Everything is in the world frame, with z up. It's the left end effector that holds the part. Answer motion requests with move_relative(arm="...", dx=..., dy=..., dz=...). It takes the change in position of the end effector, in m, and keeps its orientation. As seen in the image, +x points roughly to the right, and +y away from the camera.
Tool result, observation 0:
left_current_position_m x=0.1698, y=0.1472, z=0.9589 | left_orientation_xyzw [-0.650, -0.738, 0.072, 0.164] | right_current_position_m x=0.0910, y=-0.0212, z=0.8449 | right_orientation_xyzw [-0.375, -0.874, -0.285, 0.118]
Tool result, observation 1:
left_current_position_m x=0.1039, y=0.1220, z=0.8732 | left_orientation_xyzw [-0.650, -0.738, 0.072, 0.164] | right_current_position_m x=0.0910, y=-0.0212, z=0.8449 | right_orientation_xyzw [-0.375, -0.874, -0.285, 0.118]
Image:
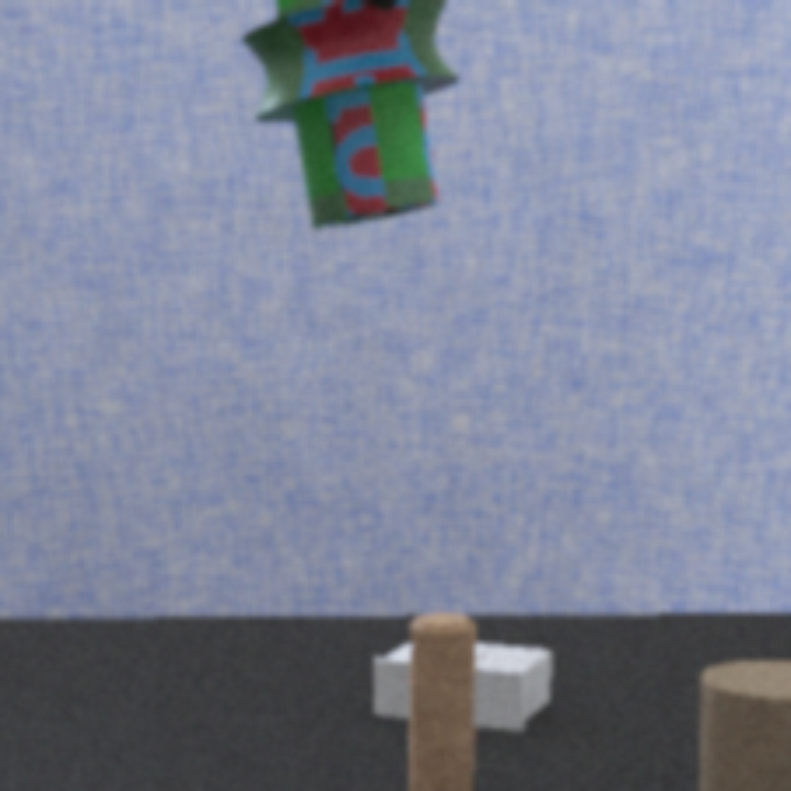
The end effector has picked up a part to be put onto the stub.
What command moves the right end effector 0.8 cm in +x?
move_relative(arm="right", dx=0.0080, dy=0.0000, dz=0.0000)
